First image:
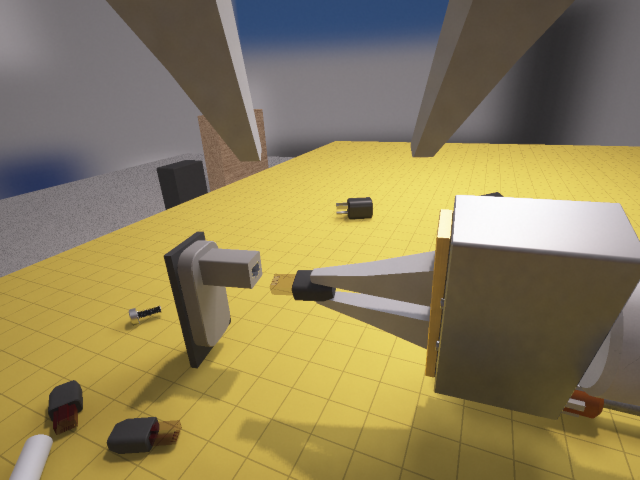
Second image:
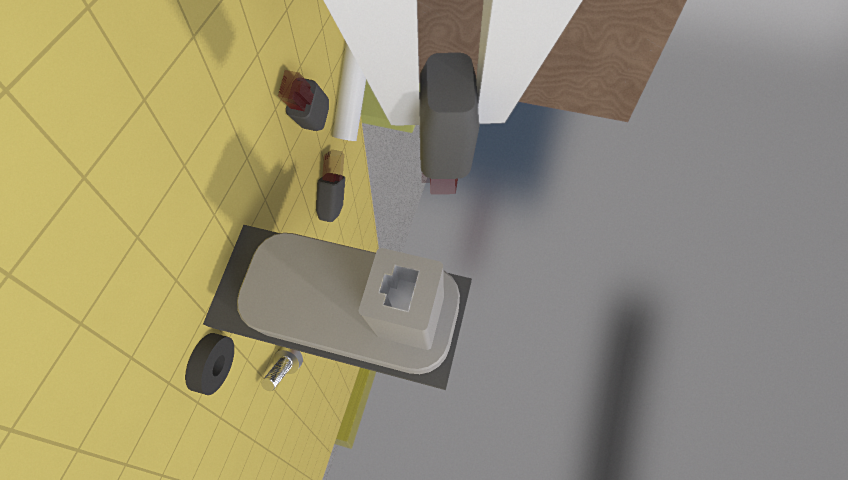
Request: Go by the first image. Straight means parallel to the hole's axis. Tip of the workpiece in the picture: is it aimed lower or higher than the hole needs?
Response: lower

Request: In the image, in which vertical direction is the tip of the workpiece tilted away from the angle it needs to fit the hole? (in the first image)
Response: Down

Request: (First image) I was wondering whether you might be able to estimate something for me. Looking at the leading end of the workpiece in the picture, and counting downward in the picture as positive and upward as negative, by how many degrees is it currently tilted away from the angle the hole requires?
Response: +2.5°

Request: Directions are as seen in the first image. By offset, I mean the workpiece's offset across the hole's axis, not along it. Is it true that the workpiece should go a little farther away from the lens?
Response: Yes

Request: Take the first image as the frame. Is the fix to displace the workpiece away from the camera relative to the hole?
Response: Yes

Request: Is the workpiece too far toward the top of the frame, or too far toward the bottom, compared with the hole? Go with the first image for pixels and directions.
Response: Too far toward the bottom

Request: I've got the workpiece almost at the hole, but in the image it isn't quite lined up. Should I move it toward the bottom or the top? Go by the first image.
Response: top

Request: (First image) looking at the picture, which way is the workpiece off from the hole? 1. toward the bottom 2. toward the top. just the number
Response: 1

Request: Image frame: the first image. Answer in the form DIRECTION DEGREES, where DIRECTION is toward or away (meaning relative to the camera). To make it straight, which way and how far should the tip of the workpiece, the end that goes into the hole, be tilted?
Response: toward 1.7

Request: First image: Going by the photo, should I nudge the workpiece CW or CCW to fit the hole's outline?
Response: Nudge it 15.9° CW.

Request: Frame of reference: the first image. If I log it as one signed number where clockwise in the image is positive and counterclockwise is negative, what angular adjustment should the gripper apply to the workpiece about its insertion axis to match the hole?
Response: 15.9°

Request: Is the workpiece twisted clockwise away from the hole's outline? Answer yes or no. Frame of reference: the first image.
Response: No
